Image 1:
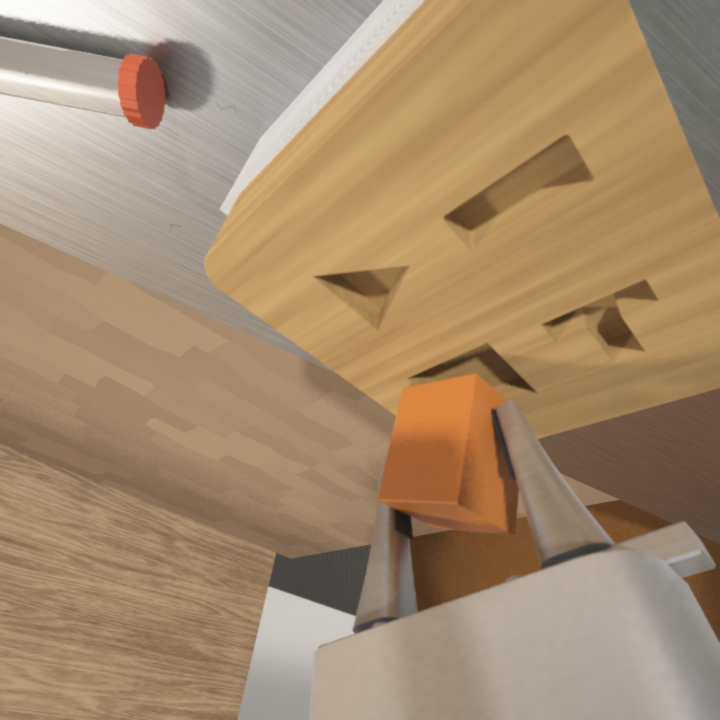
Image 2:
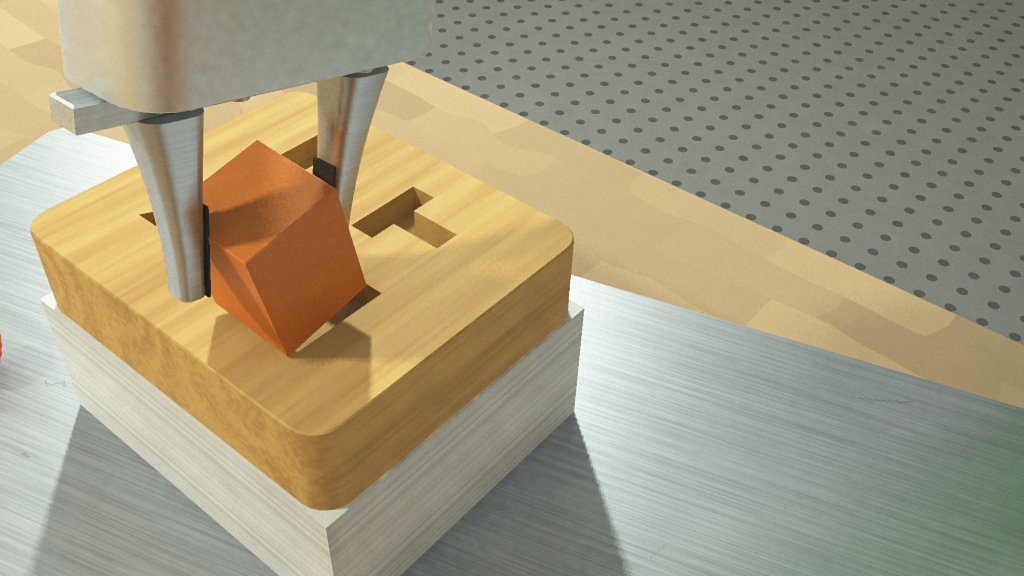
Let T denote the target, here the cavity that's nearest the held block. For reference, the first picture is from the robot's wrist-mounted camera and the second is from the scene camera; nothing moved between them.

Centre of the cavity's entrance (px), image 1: x=471, y=385
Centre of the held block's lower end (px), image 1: x=462, y=400
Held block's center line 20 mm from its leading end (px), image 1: x=453, y=460
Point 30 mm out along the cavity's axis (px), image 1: x=475, y=473
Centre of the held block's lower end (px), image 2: x=291, y=295
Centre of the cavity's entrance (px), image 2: x=302, y=296
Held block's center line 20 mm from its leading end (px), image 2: x=270, y=245
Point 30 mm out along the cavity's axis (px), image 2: x=288, y=204
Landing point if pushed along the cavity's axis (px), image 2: x=293, y=305
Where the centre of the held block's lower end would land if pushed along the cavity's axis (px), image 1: x=462, y=391

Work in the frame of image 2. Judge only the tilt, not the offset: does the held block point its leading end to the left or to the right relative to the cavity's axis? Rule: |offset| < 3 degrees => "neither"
Right

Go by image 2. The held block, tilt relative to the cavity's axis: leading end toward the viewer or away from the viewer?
Away

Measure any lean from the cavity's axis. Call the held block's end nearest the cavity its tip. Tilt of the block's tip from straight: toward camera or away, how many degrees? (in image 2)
Away, 9.4°

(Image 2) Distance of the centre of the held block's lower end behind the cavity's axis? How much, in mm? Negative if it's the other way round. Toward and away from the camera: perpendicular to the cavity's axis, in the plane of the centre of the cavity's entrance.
-3.0

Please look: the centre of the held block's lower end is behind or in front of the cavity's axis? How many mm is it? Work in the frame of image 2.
3.0 mm in front

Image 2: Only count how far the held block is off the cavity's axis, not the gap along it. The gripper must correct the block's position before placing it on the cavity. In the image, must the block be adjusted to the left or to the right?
To the right

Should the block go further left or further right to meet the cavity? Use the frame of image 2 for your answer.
right
